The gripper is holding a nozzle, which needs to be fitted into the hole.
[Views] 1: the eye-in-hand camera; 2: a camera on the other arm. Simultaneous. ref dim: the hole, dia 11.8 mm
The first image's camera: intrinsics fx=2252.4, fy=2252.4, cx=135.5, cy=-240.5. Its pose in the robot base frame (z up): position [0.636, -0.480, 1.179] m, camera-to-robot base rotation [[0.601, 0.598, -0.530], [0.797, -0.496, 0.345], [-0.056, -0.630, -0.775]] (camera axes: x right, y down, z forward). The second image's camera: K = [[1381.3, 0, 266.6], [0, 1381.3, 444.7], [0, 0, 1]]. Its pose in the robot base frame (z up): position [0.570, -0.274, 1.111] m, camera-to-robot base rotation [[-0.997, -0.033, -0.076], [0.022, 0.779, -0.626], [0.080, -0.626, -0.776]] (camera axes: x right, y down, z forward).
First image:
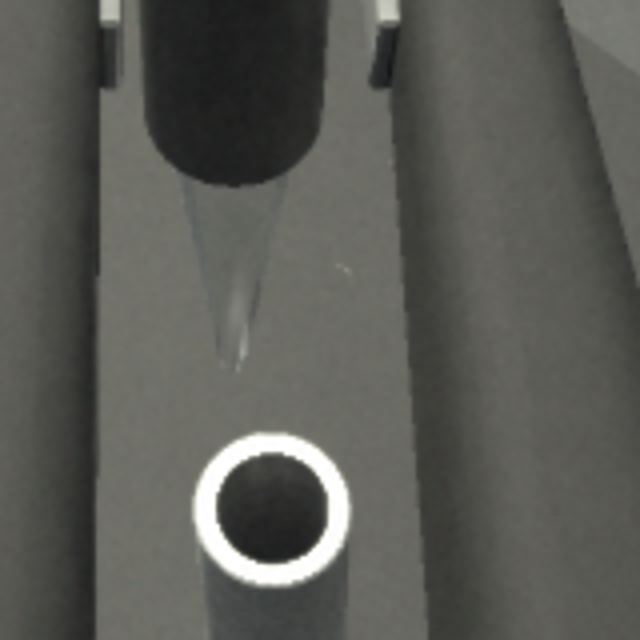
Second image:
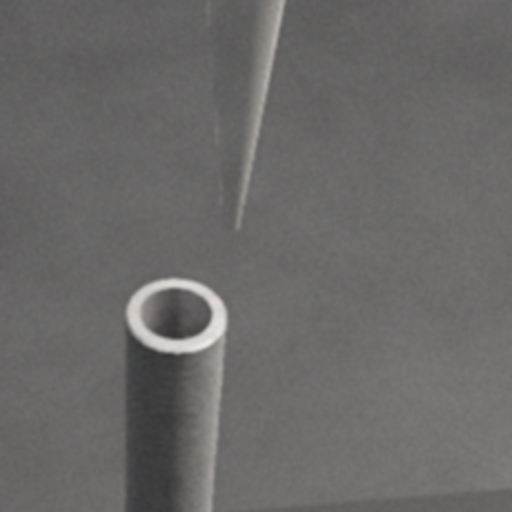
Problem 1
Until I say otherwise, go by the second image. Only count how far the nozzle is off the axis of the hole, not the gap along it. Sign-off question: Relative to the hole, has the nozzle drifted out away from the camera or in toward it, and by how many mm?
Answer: In toward the camera, 1.1 mm
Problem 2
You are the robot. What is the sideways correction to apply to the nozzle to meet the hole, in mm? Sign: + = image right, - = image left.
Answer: -7.6 mm
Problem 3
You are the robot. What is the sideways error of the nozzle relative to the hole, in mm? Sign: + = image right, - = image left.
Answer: +7.6 mm
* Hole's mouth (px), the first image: (272, 507)
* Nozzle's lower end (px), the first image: (231, 360)
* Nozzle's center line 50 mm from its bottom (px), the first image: (233, 93)
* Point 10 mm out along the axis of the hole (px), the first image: (271, 469)
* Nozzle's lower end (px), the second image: (231, 225)
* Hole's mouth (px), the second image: (176, 313)
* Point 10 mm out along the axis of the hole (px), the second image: (178, 267)
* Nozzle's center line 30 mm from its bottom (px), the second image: (241, 56)
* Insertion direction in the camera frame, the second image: [-0.08, 0.63, 0.78]
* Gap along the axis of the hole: 20.2 mm
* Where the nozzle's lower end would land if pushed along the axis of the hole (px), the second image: (223, 321)
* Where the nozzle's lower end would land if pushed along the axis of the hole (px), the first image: (236, 443)
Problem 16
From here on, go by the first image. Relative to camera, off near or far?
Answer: Far
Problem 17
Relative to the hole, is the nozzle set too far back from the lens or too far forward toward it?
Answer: Too far back from the lens, 6.8 mm.
